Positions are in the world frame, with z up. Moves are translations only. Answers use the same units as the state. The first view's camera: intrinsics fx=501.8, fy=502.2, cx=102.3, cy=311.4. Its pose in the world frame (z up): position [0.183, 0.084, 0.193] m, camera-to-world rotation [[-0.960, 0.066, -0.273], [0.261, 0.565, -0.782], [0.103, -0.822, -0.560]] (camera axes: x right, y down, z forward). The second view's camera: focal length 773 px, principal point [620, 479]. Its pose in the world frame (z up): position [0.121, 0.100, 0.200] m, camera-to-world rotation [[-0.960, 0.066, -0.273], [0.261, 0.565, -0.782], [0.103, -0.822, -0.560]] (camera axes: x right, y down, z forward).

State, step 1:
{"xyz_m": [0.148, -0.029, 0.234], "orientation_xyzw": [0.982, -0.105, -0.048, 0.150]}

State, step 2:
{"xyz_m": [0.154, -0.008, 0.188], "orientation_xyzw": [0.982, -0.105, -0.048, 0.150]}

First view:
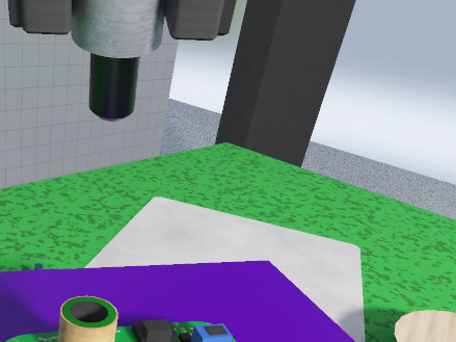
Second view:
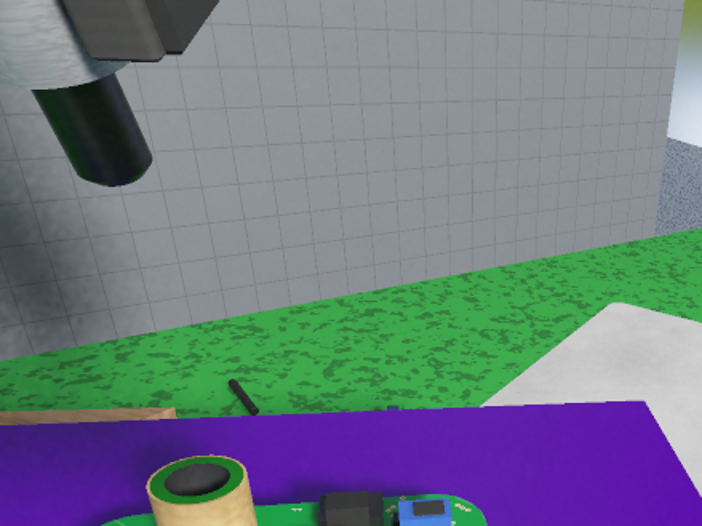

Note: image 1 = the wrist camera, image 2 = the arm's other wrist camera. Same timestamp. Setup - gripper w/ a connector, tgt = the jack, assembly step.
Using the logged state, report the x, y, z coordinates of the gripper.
[0.154, -0.008, 0.188]
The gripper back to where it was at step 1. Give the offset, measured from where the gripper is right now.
[-0.006, -0.021, 0.046]
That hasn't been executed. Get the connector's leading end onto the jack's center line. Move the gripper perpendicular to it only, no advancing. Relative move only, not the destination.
[0.000, -0.001, 0.000]
